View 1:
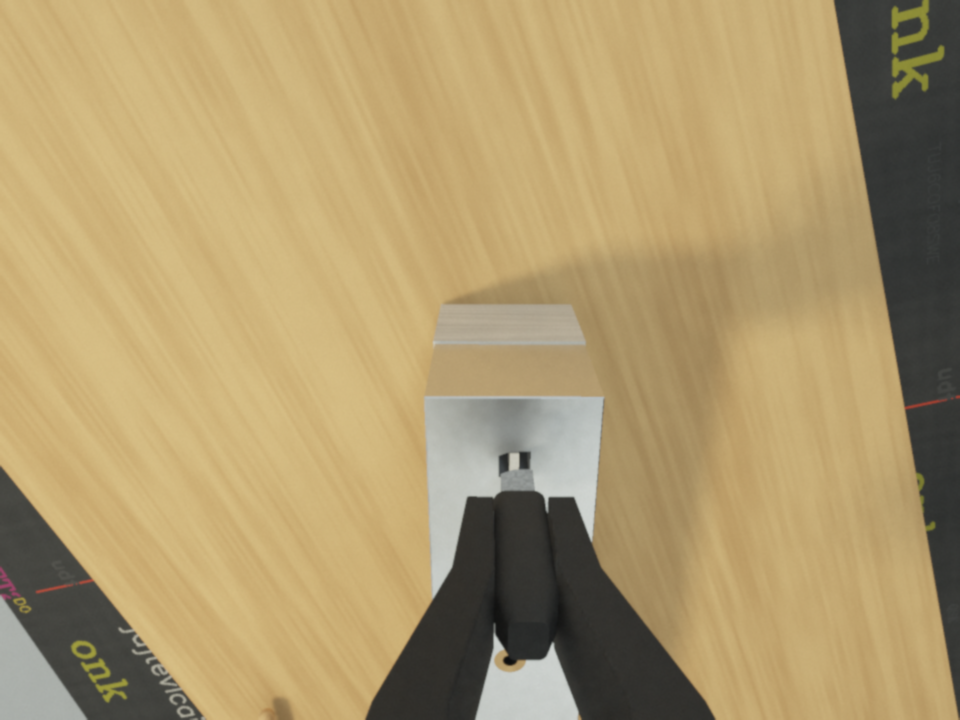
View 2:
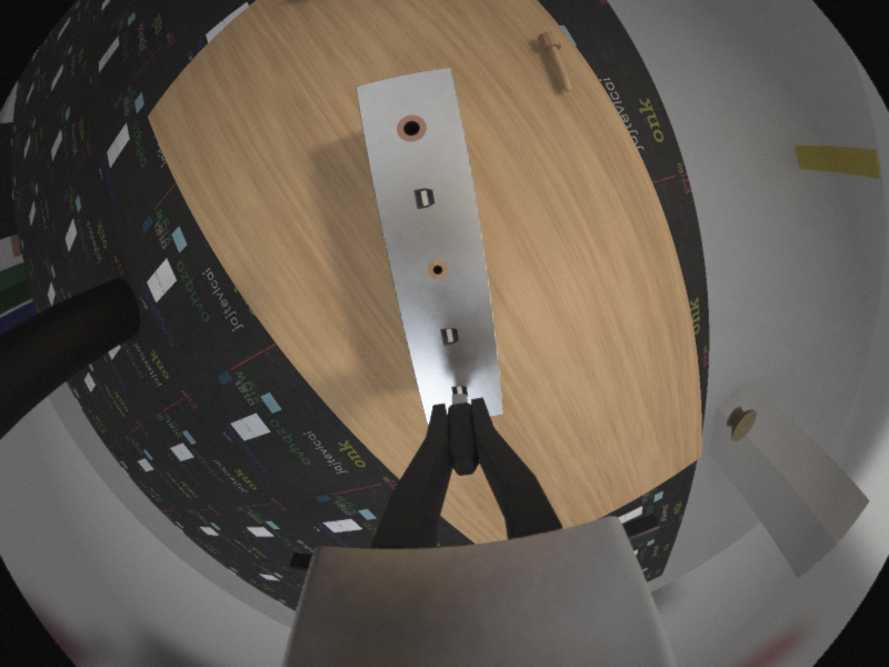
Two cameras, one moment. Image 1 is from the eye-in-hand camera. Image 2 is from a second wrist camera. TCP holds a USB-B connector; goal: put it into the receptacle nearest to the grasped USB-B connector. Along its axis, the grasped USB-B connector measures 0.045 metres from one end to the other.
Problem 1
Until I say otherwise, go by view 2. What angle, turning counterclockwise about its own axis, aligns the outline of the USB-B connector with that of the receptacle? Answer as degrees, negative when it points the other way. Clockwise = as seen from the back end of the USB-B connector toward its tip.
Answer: 0
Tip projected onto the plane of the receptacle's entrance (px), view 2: (459, 392)
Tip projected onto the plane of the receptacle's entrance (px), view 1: (515, 467)
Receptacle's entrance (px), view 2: (459, 392)
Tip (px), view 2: (460, 400)
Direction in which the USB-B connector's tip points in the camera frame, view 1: [0.00, -0.39, 0.92]
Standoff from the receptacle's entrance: 7.1 mm
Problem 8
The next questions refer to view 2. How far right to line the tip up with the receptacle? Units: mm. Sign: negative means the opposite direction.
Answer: 0.2
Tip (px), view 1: (516, 483)
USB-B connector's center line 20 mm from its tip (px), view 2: (461, 425)
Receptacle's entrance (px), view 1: (514, 466)
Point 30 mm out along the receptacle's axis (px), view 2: (462, 430)
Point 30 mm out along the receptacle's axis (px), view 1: (520, 548)
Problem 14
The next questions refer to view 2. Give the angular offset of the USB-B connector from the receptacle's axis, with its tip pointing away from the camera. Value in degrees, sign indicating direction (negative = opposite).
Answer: 0
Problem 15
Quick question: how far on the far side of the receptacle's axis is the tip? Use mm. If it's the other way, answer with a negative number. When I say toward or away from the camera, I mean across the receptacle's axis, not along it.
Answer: -0.2
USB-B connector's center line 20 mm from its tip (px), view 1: (520, 540)
